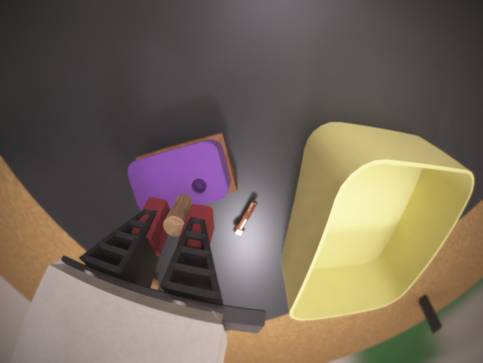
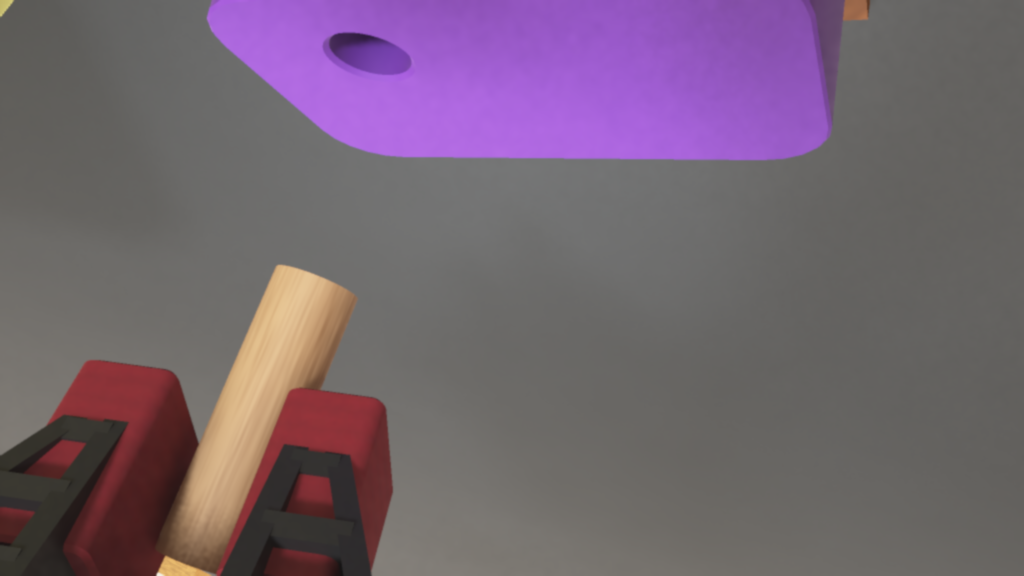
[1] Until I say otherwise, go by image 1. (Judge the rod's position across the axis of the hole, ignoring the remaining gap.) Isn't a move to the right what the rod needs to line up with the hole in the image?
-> Yes

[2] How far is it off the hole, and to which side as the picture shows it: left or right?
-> 1 mm to the left

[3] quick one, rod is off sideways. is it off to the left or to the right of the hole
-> to the left

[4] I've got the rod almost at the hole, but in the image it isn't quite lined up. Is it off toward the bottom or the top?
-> bottom

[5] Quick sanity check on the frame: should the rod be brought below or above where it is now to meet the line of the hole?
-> Above

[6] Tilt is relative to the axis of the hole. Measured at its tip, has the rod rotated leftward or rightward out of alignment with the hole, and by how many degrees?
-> Leftward, 10°

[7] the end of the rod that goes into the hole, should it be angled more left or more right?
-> right
